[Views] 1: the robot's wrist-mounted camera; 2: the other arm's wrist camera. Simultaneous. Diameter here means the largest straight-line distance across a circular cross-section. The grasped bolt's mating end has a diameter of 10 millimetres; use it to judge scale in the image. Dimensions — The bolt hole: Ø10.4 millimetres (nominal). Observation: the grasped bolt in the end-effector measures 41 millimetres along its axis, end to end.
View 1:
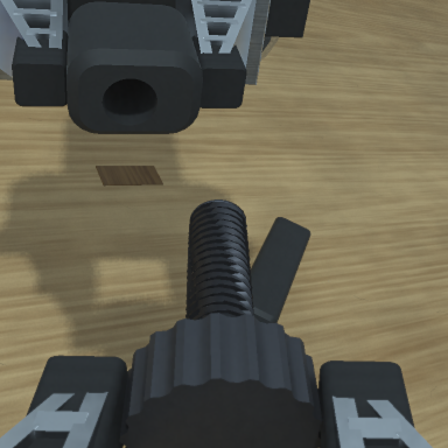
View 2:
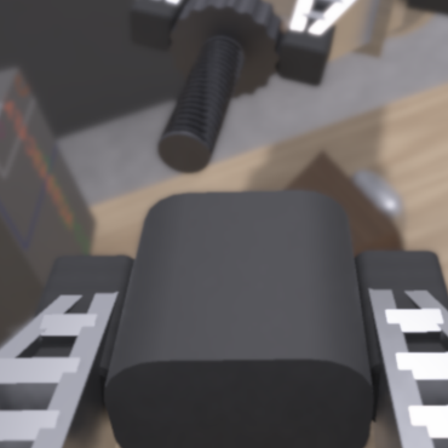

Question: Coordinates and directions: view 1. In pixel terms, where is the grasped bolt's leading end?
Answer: (217, 220)

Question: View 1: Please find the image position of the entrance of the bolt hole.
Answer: (130, 102)

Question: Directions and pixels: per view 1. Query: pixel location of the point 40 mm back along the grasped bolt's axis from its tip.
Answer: (223, 437)

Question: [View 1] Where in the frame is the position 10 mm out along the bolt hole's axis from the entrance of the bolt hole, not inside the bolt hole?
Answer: (133, 131)

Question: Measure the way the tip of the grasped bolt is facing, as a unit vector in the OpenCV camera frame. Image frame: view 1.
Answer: [-0.06, -0.57, 0.82]

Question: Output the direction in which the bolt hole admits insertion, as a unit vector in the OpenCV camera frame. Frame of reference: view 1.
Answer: [-0.21, -0.60, 0.77]

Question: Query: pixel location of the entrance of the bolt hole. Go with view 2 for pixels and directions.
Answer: (257, 236)

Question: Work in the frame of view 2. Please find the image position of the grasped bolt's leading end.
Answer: (183, 154)

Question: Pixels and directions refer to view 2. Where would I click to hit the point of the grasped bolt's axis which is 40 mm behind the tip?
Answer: (231, 33)

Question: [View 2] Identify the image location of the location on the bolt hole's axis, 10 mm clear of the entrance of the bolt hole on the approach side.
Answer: (258, 183)

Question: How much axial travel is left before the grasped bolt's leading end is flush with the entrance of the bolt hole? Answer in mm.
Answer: 25.7 mm

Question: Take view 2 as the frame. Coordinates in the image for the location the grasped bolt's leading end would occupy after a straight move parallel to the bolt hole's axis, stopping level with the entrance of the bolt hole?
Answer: (160, 278)

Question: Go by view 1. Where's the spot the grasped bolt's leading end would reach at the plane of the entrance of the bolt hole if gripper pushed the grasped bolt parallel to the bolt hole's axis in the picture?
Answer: (196, 136)

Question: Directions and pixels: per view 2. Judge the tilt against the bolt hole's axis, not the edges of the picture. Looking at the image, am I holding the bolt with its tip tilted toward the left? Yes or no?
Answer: Yes

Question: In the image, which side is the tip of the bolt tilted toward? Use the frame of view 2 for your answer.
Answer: Left

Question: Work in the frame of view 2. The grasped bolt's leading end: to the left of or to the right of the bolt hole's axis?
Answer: left

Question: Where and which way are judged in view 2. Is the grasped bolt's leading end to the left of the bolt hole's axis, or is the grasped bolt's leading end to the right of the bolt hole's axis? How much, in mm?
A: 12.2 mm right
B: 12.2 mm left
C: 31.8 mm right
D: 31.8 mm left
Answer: B

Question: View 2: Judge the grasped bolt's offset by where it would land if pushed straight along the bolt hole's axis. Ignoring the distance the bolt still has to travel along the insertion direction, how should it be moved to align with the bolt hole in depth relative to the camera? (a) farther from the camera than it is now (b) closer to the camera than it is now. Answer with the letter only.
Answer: b

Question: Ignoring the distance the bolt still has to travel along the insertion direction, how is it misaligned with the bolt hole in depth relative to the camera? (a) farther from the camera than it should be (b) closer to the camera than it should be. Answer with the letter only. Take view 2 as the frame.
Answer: a

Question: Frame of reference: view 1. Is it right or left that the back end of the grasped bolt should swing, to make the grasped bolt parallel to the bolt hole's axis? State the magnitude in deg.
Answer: right, 8°

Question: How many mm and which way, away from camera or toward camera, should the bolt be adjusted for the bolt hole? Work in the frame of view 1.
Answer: 10.5 mm toward the camera.

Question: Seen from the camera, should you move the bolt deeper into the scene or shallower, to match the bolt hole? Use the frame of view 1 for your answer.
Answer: Shallower
